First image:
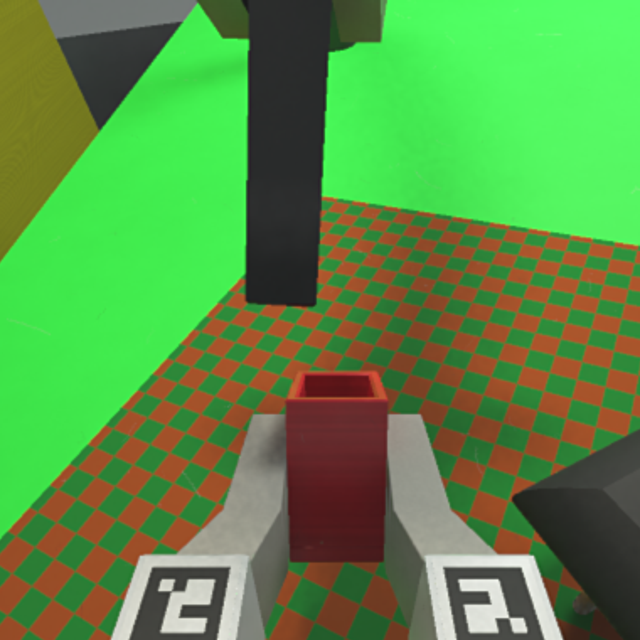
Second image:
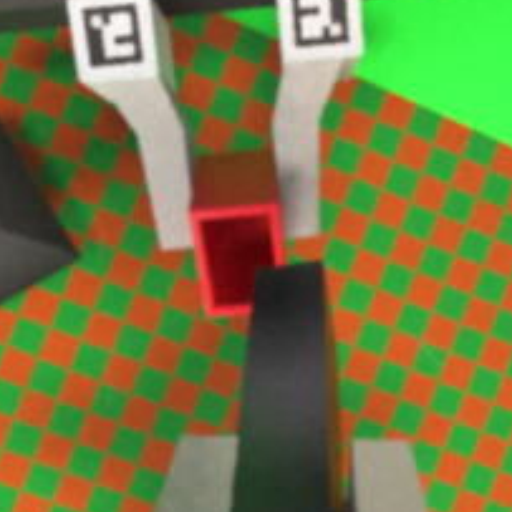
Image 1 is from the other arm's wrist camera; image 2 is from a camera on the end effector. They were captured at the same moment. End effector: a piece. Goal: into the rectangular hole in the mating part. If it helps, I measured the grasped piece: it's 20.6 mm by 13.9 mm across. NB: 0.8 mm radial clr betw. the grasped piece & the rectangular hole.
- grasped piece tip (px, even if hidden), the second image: [297, 306]

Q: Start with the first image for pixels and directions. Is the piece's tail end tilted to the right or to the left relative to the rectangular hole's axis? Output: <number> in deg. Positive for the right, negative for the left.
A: 4

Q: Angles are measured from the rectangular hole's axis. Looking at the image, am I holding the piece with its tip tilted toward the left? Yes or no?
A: Yes

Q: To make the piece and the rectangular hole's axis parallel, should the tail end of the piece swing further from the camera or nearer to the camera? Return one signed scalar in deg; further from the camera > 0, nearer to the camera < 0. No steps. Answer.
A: 0
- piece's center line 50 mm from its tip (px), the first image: [290, 32]

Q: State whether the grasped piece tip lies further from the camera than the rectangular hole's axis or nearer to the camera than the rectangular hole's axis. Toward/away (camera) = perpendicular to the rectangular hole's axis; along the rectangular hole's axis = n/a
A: further

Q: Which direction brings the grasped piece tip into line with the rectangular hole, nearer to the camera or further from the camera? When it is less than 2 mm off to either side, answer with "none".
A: nearer
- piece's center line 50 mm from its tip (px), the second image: [293, 470]
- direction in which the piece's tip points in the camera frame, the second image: [0.01, -0.63, 0.78]

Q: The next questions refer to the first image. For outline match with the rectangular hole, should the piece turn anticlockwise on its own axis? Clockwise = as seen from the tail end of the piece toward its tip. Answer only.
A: no

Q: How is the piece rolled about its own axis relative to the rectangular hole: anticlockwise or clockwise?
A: anticlockwise
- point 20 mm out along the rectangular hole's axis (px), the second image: [240, 308]
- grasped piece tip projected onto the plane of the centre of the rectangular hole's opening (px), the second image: [293, 267]
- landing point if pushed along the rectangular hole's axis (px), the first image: [284, 381]
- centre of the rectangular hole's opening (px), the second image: [241, 263]
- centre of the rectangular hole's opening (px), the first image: [336, 383]
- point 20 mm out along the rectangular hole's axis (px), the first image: [336, 290]
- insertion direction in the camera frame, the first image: [0.00, 0.96, 0.27]
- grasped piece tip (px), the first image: [281, 302]

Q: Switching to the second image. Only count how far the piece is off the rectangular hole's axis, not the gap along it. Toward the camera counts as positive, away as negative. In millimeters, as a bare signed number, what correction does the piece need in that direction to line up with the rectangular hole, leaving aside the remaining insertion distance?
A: 1.4

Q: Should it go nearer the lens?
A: Yes
